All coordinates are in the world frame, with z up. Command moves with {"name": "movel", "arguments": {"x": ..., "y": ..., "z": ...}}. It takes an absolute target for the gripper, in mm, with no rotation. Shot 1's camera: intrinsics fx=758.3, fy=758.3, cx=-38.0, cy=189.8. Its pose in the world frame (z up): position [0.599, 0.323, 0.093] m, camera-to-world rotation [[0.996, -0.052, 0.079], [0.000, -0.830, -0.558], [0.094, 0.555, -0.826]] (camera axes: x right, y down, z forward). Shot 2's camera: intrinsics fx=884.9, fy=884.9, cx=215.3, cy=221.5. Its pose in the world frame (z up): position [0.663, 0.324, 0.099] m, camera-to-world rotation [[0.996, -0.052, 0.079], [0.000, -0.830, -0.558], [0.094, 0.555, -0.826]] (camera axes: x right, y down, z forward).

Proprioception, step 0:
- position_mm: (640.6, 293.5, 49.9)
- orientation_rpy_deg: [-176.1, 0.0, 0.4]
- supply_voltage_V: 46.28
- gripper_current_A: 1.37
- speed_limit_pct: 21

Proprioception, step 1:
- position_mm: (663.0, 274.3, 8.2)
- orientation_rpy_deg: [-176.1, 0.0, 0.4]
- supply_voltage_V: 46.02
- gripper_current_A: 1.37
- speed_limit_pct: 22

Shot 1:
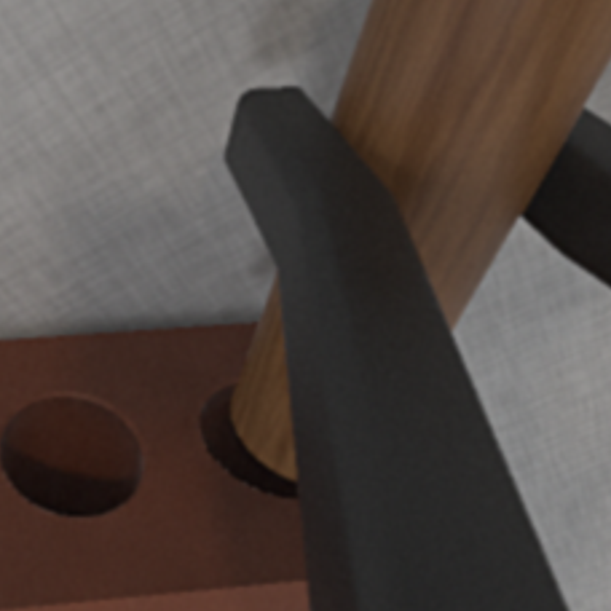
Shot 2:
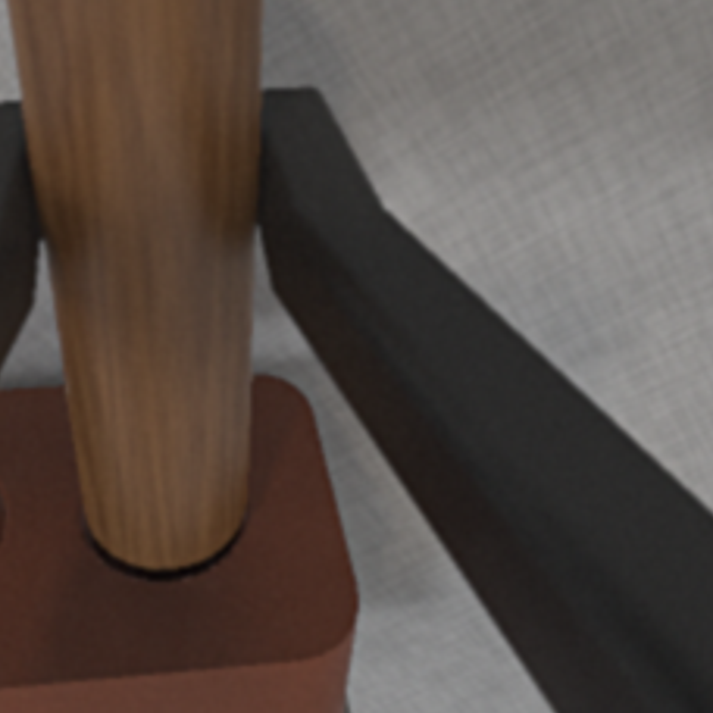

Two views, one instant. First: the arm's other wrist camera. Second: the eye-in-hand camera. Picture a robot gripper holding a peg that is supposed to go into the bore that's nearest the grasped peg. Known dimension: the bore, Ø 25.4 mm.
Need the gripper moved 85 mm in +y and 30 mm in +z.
{"name": "movel", "arguments": {"x": 663.0, "y": 359.3, "z": 38.2}}

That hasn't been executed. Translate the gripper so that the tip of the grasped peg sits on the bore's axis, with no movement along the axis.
{"name": "movel", "arguments": {"x": 662.7, "y": 274.3, "z": 2.3}}

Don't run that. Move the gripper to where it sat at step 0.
{"name": "movel", "arguments": {"x": 640.6, "y": 293.5, "z": 49.9}}
